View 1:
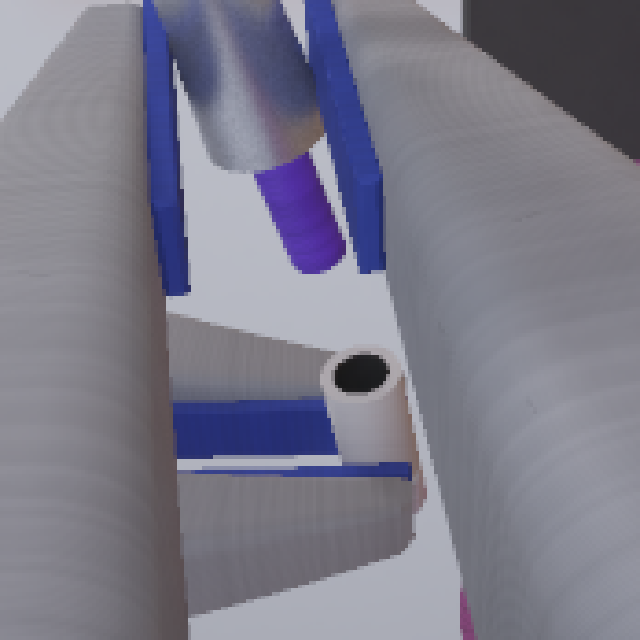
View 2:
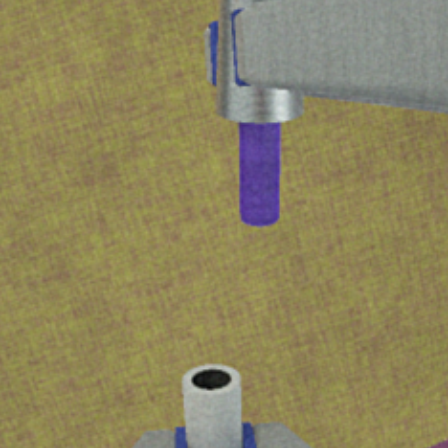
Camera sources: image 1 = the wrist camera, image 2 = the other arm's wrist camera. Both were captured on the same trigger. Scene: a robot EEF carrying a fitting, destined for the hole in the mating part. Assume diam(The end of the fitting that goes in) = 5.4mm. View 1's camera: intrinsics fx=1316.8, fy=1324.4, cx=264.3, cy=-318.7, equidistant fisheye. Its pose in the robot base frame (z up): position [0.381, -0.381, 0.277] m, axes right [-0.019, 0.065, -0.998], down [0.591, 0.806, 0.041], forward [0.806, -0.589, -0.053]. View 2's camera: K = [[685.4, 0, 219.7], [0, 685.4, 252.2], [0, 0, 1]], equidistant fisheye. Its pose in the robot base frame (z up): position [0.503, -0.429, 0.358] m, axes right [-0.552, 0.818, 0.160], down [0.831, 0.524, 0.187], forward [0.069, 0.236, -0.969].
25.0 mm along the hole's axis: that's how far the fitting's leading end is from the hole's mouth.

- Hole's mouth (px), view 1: (360, 373)
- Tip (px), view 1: (319, 254)
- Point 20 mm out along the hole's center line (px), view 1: (329, 240)
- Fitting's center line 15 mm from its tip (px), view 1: (268, 132)
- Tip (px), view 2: (259, 218)
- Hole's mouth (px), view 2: (211, 379)
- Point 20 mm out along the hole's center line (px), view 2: (205, 255)
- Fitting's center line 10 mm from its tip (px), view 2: (259, 149)
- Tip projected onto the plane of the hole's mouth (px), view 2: (261, 376)
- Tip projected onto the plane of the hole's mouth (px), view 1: (360, 425)
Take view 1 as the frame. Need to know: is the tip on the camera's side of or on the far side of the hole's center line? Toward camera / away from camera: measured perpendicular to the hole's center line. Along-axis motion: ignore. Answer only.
Camera's side
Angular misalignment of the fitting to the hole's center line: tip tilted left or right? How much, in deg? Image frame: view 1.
7 degrees right
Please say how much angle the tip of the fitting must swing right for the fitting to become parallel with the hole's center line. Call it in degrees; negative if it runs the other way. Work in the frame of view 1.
-7
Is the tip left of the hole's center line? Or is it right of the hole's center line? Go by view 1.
Left
